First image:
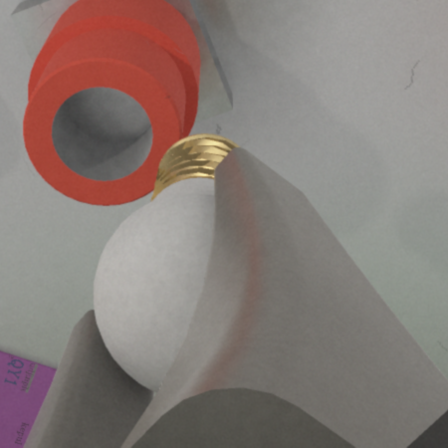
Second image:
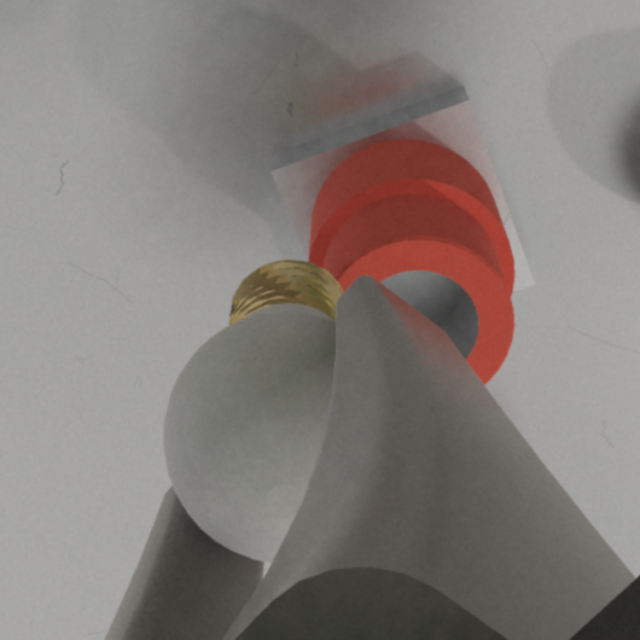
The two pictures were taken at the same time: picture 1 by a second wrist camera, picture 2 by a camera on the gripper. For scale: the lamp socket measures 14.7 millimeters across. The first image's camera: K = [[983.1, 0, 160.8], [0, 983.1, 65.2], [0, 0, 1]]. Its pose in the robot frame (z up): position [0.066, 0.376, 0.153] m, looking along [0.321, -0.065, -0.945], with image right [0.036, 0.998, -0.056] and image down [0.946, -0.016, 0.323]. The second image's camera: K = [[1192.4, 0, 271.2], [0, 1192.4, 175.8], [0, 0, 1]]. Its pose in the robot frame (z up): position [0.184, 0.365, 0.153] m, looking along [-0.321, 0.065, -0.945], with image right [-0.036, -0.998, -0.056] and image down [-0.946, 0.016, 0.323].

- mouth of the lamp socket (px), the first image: (101, 134)
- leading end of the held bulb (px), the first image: (206, 175)
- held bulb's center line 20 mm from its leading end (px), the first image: (198, 252)
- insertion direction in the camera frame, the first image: [0.06, -0.32, 0.94]
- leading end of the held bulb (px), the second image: (289, 312)
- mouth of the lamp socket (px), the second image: (417, 326)
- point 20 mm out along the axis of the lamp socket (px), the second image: (428, 411)
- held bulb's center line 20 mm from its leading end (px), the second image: (287, 391)
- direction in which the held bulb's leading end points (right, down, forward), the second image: [0.02, -0.28, 0.96]
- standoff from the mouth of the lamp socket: 4.9 mm
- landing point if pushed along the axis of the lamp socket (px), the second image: (291, 295)
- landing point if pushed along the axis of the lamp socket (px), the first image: (206, 161)
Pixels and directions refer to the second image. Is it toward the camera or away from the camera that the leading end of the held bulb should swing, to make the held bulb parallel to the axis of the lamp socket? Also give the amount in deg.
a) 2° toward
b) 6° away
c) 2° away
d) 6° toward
a
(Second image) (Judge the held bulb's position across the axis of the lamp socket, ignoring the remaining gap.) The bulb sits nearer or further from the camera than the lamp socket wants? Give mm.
Nearer, 4.4 mm.
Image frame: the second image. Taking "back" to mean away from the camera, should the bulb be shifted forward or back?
back
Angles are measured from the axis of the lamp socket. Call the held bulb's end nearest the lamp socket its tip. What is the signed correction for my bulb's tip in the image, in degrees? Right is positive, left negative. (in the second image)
2°
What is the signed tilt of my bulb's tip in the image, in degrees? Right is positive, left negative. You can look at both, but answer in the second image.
-2°
